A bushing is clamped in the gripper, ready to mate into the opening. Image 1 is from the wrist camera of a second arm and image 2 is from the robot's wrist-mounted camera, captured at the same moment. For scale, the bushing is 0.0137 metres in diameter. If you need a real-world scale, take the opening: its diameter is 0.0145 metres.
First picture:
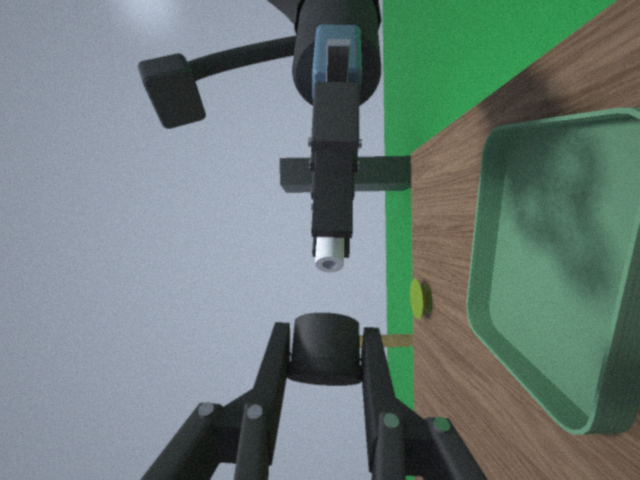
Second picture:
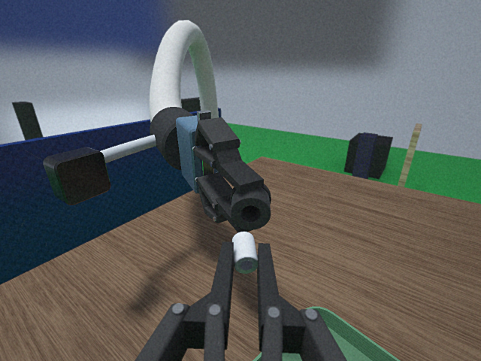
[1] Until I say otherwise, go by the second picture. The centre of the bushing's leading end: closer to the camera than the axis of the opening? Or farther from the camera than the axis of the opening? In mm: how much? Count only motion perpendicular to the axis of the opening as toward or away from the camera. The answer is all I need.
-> 0.0 mm
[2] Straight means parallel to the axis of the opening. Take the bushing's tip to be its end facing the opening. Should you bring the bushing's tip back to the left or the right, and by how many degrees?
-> The right, 7°
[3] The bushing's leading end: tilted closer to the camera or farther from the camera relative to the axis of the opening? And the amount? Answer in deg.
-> 0°
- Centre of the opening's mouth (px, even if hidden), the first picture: (326, 323)
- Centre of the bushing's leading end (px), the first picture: (329, 264)
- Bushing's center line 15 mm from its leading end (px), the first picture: (330, 240)
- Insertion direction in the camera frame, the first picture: [-0.06, 0.85, -0.52]
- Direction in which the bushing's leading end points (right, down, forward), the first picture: [-0.05, 0.78, -0.62]
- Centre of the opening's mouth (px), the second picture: (250, 214)
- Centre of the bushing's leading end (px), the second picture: (243, 240)
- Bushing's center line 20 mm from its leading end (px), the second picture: (246, 265)
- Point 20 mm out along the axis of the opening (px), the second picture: (250, 233)
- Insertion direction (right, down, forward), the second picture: [0.04, -0.48, 0.87]
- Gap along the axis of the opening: 27.0 mm
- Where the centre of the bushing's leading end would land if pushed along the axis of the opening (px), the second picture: (244, 214)
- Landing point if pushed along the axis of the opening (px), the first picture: (327, 319)
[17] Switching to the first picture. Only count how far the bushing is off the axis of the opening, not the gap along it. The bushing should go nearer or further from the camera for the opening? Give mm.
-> Further, 4.6 mm.
